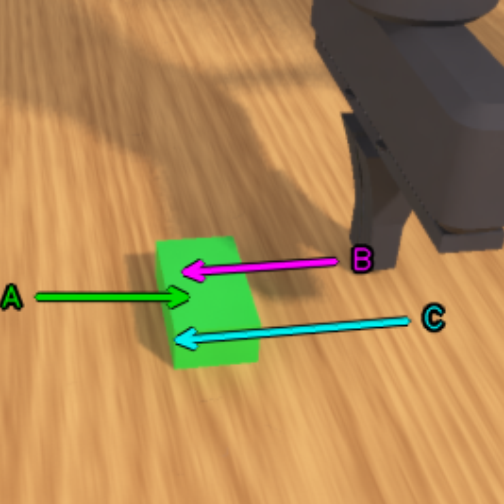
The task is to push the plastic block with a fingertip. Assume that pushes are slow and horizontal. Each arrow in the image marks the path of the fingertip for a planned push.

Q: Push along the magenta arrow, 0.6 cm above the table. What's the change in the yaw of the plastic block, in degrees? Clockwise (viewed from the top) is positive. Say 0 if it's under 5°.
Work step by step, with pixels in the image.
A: The push goes from [334, 261] to [186, 272].
In the image, it goes mostly left.
The center of mass is at [205, 299]. Projected to the push's height, it's at [204, 303].
The push's line passes above the center of mass.
Pushing left, above the center of mass, turns it counterclockwise.
Answer: -39
